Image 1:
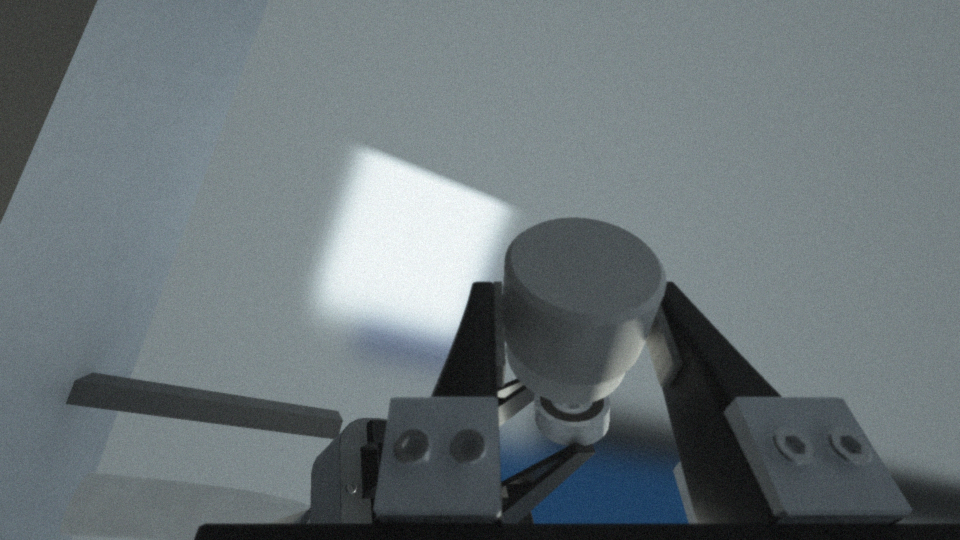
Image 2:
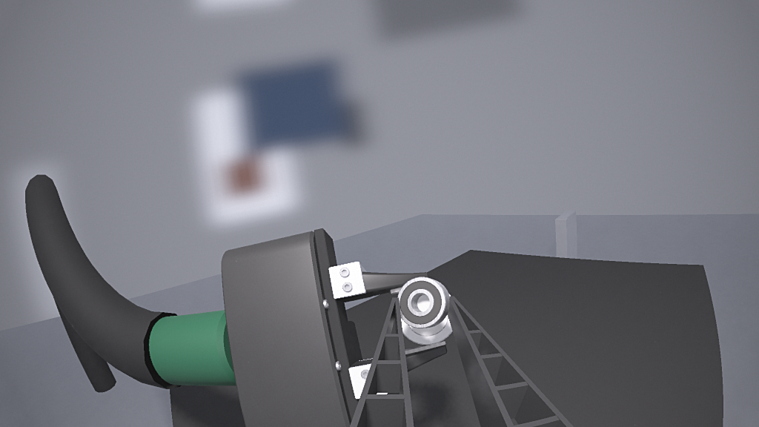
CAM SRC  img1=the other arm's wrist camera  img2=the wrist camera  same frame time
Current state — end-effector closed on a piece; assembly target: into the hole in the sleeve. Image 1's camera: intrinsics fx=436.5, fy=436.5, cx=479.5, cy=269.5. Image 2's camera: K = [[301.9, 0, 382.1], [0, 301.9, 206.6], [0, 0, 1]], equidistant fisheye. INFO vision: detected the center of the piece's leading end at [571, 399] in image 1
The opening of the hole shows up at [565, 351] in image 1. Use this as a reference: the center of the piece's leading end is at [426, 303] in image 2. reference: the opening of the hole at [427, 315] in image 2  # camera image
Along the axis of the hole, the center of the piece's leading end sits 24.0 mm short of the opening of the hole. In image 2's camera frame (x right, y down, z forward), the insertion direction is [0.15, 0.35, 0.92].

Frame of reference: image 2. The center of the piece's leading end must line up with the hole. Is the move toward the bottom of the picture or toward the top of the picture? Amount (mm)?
Down, 5.2 mm
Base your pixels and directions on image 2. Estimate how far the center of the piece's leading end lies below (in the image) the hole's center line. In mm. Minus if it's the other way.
-5.2
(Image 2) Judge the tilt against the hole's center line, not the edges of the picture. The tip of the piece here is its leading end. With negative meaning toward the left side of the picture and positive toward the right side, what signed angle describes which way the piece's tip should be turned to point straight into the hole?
-18°
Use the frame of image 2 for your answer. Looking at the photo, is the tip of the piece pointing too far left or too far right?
It's pointing too far right.
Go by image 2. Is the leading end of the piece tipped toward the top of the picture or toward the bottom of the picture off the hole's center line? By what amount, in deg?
Down, 1 degree
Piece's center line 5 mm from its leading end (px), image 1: [571, 412]
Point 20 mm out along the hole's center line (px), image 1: [556, 394]
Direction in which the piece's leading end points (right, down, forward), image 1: [-0.08, -0.91, -0.41]
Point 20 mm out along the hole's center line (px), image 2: [426, 315]
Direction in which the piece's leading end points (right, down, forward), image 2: [0.45, 0.33, 0.83]
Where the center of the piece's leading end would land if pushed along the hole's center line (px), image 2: [426, 305]
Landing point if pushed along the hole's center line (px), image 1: [584, 347]
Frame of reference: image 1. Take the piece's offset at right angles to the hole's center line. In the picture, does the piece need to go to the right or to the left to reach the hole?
It needs to go to the left.
